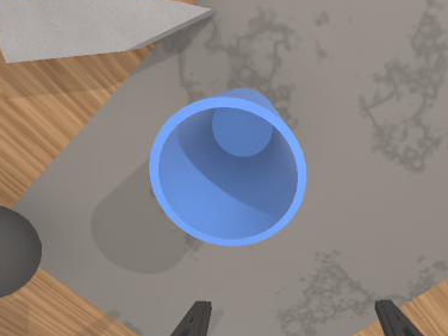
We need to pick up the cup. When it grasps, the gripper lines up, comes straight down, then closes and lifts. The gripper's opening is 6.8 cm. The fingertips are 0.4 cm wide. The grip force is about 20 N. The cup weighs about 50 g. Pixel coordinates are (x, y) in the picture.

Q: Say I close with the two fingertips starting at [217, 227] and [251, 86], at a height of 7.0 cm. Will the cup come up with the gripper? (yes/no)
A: yes
